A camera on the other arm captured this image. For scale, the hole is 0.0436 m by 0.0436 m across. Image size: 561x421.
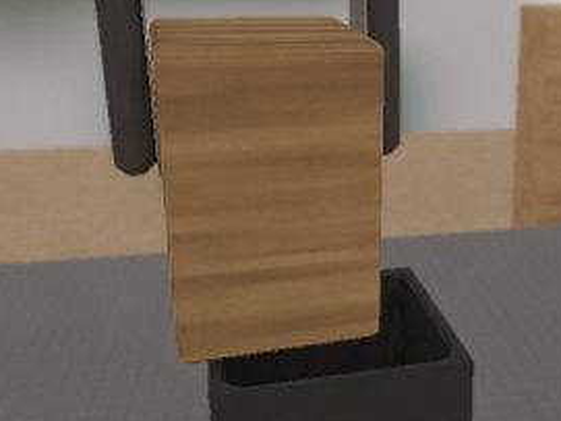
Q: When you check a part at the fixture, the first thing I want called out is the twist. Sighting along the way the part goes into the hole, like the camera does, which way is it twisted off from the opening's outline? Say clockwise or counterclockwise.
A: counterclockwise
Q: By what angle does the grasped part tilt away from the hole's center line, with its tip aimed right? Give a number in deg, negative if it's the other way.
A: -1
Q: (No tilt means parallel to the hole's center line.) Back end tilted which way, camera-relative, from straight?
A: Toward the camera.
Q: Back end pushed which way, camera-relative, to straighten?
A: Away from the camera.
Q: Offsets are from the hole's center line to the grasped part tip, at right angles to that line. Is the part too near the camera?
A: No
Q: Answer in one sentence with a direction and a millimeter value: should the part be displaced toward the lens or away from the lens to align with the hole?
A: It should be displaced 4.2 mm toward the lens.
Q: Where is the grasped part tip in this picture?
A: [268, 306]
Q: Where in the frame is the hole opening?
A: [327, 320]
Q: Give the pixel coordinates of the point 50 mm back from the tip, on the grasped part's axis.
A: [260, 72]
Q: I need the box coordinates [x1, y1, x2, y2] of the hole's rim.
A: [218, 271, 457, 387]
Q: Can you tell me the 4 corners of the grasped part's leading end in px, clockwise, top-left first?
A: [175, 279], [332, 261], [374, 336], [185, 364]
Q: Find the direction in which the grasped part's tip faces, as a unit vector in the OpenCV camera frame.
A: [-0.04, 0.94, 0.34]
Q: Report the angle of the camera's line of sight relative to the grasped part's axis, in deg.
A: 62°
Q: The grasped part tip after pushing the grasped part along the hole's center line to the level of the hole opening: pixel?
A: [269, 315]
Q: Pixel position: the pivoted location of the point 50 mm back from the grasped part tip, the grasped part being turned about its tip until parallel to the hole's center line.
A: [254, 70]
